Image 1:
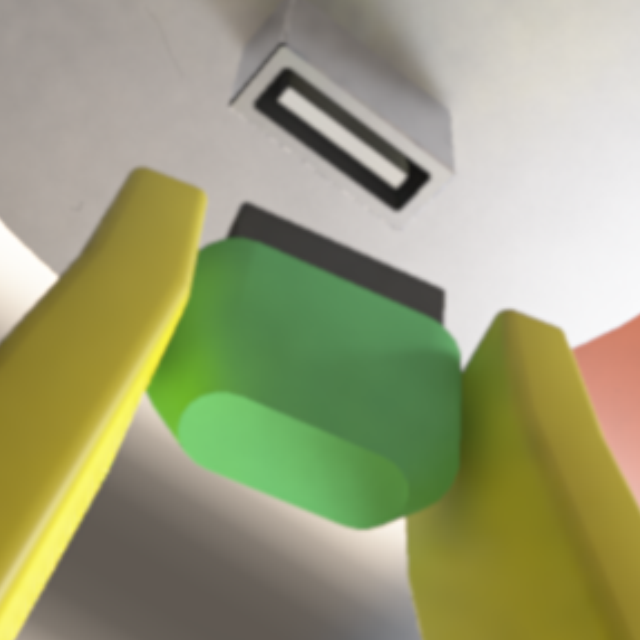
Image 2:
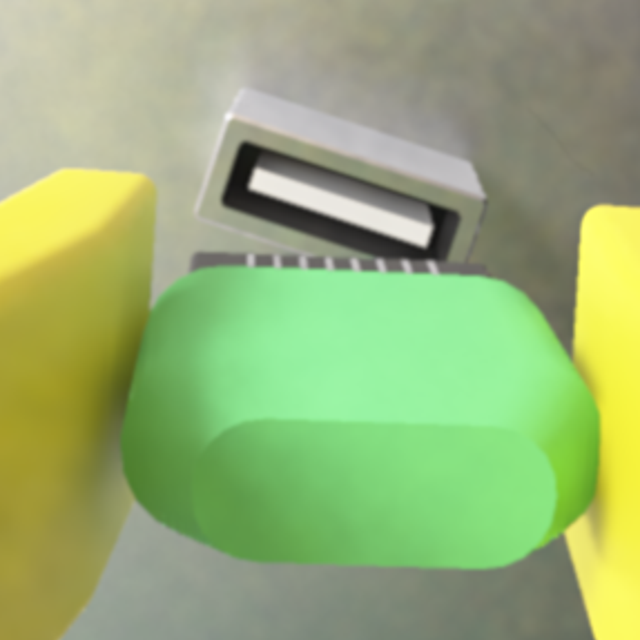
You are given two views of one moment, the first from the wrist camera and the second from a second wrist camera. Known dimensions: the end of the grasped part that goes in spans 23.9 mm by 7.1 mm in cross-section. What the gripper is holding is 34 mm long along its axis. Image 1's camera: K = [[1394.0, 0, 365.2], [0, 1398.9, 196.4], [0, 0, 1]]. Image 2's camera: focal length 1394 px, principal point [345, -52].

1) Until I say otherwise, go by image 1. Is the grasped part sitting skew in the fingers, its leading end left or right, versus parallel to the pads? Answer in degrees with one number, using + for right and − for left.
6
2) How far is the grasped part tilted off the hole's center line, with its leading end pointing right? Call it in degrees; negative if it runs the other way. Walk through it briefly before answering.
Leading end at [333, 270]
30 mm back along its center line: [299, 435]
If it were straight, that would be at [319, 449]
The difference has a component of 21.6 px left
At about 11.44 px/mm, that's 21.6 / 11.44 = 1.9 mm
Its back end leans asin(1.9 / 30) = 4° that way, so its leading end points right
So: 4
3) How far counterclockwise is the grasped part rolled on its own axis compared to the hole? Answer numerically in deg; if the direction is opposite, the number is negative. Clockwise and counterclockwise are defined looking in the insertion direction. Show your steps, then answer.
Across its leading end, its midline runs from [230, 225] to [434, 315]
Matched to the hole, that would run from [245, 203] to [418, 335]
So it's rolled about 15° counterclockwise
So: 15
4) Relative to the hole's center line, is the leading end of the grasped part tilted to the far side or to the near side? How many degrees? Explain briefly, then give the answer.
If it were straight, the grasped part would be seen about 32° from end-on
It's seen about 29° from end-on
Its back end leans 32 - 29 = 3° to the near side, so its leading end points to the far side
So: Far side, 3°
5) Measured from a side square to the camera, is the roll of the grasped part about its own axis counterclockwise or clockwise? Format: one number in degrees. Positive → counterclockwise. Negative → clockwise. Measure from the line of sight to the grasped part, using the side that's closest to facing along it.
-14
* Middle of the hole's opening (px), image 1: [343, 141]
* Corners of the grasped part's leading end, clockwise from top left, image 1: [243, 198], [448, 289], [420, 340], [218, 251]
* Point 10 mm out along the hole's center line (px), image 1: [340, 178]
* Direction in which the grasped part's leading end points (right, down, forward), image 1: [0.08, -0.43, 0.90]
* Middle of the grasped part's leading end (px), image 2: [337, 299]
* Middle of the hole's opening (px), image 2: [340, 209]
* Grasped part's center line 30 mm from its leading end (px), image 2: [369, 463]
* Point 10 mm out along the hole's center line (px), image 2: [339, 233]
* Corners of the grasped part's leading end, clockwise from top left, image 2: [190, 250], [487, 262], [481, 348], [185, 337]
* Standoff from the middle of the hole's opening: 31.2 mm
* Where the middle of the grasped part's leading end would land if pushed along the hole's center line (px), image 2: [340, 209]
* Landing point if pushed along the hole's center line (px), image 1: [343, 141]
